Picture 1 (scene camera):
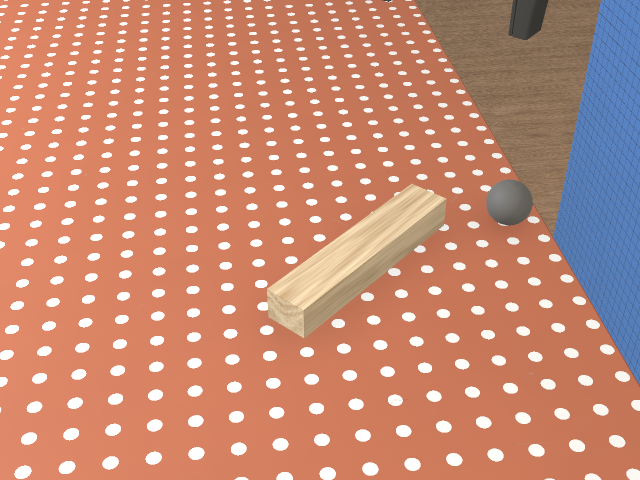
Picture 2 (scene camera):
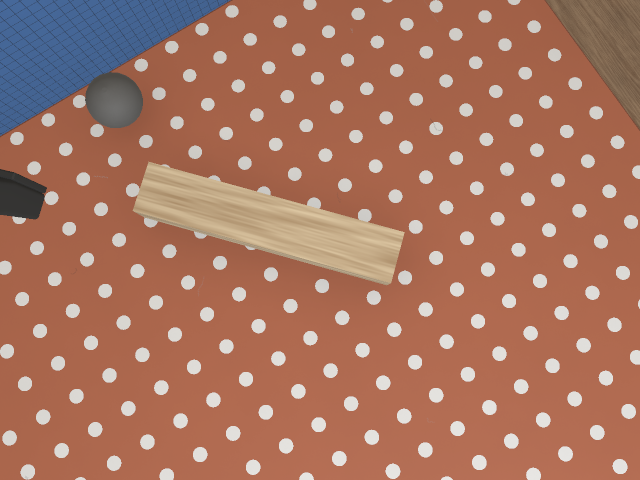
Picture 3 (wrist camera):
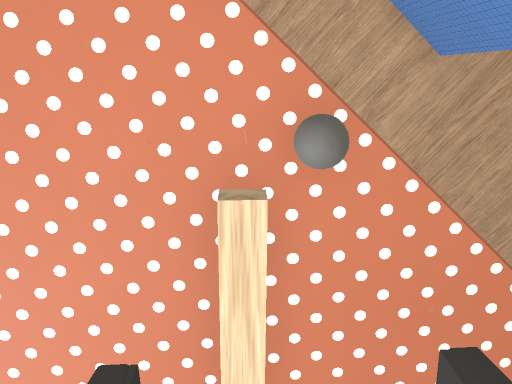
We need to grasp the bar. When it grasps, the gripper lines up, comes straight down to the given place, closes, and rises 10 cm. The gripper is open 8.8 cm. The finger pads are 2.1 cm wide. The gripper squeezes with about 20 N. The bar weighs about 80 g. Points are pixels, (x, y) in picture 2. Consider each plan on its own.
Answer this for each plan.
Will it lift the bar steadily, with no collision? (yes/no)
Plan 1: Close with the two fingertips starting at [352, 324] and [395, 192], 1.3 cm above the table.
yes
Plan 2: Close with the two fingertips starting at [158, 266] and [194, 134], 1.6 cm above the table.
yes
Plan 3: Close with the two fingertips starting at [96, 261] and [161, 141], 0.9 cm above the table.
no
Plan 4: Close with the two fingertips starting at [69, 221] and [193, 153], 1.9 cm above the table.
no
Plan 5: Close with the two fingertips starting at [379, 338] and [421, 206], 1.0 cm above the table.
yes
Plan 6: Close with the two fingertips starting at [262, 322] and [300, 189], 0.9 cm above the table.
yes
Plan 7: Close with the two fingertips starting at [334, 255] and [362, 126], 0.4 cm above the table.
no
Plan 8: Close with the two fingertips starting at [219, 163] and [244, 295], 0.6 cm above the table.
yes
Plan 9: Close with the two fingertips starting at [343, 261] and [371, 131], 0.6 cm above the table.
no
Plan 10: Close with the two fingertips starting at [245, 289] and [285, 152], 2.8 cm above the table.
no
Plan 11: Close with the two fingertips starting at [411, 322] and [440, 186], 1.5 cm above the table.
no
